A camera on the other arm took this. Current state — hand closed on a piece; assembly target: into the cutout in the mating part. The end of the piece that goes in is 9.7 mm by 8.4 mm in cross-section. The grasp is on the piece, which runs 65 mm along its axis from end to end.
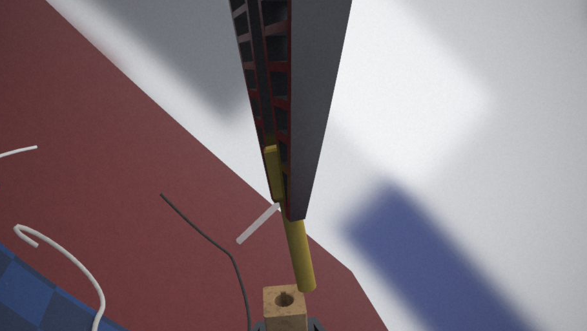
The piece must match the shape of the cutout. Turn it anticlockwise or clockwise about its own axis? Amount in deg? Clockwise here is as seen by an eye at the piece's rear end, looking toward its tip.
clockwise, 1 deg

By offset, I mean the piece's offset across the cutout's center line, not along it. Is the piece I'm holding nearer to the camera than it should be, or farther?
It's farther than it should be.

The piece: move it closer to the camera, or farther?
Closer

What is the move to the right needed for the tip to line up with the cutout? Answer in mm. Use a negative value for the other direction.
-11

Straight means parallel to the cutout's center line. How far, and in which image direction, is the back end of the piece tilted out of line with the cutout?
7° to the left

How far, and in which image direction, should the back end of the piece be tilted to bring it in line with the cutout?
7° to the right

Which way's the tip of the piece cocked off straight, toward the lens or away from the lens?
Toward

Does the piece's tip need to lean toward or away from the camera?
It needs to lean away from the camera.

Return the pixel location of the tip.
[307, 288]

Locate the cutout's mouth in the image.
[283, 299]

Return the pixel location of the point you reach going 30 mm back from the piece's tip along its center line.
[294, 227]

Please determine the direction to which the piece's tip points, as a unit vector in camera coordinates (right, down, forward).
[0.20, 0.96, 0.21]

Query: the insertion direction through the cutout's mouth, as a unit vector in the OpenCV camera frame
[0.08, 0.94, 0.34]

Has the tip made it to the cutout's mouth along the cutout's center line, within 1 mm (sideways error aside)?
yes

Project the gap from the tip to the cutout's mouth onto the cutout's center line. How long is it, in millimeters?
1 mm

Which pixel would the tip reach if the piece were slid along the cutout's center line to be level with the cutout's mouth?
[307, 289]
